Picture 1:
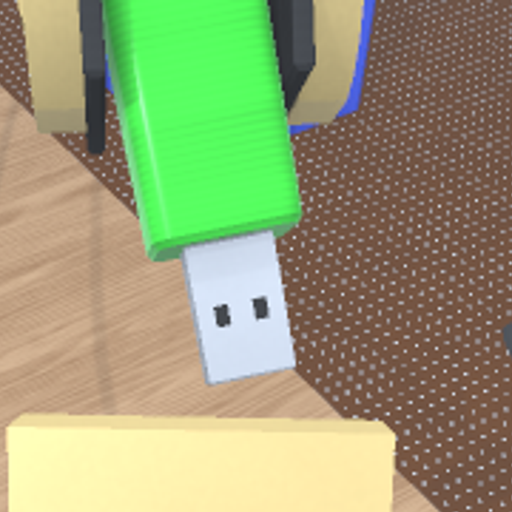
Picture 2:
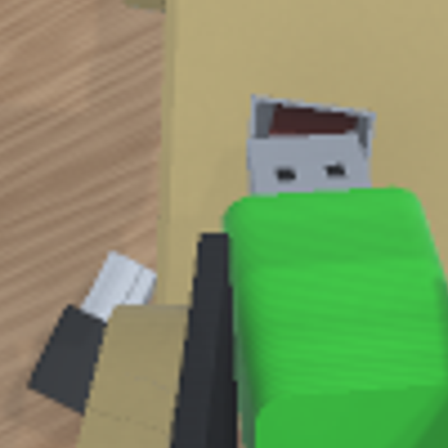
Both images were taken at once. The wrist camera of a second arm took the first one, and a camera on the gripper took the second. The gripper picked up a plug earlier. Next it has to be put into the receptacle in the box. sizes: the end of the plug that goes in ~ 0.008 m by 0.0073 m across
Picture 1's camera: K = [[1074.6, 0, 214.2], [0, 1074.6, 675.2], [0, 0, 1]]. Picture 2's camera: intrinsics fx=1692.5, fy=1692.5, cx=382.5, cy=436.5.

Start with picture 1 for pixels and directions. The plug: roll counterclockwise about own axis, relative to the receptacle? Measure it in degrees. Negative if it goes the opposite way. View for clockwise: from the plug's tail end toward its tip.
5
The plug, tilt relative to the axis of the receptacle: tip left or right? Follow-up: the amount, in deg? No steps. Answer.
Right, 12°
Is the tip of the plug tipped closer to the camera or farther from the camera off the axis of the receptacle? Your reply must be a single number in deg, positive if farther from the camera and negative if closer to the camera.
4
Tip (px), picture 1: [248, 377]
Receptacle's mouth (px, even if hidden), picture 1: [245, 420]
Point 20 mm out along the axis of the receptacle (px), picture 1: [251, 193]
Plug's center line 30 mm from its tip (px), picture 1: [182, 23]
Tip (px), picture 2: [301, 178]
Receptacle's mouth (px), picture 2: [309, 153]
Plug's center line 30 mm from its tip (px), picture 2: [359, 425]
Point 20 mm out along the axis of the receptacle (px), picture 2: [277, 307]
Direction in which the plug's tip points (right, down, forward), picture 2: [-0.15, -0.61, 0.78]
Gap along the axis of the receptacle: 3.9 mm
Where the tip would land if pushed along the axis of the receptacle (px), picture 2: [307, 151]
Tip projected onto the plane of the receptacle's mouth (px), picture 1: [247, 420]
